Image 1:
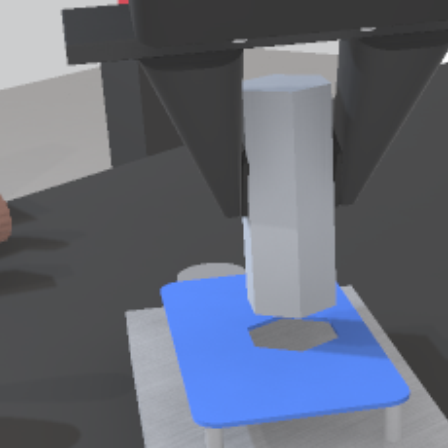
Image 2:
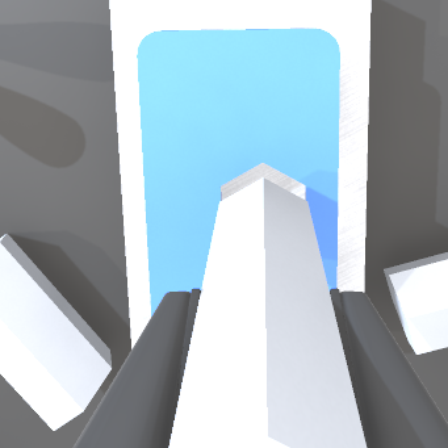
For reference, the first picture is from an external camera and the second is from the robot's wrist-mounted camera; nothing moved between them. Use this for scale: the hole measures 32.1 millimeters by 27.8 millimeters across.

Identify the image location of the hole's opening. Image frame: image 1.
[292, 332]

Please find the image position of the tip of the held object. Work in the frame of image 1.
[291, 301]

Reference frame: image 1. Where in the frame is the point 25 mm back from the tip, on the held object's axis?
[288, 227]

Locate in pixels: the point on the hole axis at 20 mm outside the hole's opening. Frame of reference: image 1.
[290, 274]

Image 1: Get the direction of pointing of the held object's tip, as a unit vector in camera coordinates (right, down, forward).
[0.07, 0.90, 0.43]

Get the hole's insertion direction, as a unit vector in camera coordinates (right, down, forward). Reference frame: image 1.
[0.07, 0.90, 0.43]

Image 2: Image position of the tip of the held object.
[263, 225]

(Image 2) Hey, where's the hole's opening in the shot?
[263, 209]

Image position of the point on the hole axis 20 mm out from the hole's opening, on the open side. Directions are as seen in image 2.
[263, 247]

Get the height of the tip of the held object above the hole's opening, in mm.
11

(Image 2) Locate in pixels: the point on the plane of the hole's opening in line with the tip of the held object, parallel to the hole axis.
[263, 207]

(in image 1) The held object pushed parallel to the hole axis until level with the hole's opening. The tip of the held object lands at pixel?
[292, 331]

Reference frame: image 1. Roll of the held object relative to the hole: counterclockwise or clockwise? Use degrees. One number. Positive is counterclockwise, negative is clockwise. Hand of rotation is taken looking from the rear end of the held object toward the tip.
0.0

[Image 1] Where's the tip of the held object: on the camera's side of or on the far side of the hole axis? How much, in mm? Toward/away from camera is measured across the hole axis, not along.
1 mm to the far side
